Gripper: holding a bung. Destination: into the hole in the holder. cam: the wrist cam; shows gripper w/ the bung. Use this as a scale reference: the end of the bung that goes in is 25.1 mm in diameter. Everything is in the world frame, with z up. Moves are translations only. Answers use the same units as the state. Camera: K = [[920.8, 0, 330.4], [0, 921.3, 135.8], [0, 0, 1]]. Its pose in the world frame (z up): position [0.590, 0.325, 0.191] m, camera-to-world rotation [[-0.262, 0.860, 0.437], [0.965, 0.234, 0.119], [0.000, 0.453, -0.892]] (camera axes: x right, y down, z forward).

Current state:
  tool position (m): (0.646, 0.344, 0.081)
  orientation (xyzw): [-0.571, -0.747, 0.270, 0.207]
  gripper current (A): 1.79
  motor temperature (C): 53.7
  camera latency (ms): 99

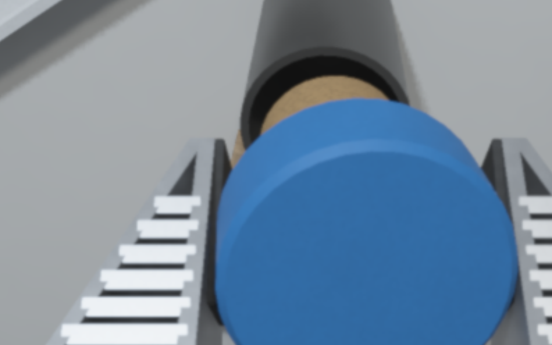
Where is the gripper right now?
(0.646, 0.344, 0.081)
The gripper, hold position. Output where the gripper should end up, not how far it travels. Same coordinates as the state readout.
(0.646, 0.344, 0.081)
